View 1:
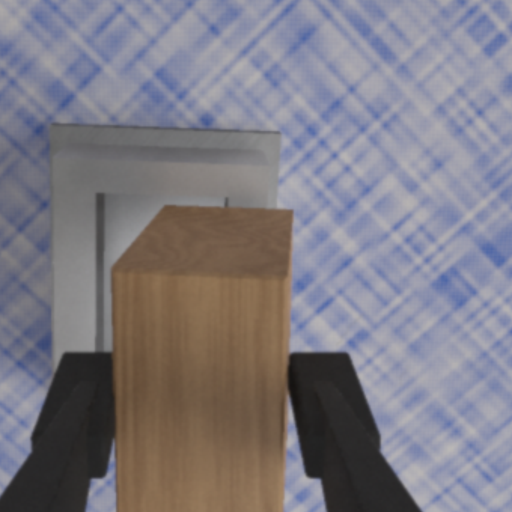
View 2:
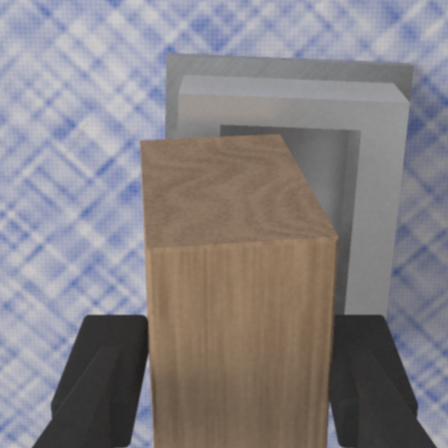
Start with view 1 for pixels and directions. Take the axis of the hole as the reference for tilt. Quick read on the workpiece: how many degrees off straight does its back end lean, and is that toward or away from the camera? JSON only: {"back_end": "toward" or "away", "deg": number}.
{"back_end": "toward", "deg": 2.5}
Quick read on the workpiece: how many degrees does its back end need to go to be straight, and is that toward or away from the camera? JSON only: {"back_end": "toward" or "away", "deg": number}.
{"back_end": "away", "deg": 2.5}
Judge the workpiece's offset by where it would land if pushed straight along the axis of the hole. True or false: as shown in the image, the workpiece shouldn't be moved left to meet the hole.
False
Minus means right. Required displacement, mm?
13.1 mm
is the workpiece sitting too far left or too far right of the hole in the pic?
too far right
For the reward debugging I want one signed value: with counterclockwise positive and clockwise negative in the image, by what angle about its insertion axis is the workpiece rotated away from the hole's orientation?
2.3°
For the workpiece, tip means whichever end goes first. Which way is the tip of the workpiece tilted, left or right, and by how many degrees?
Right, 8.4 degrees
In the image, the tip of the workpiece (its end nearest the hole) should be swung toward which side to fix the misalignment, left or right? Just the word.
left
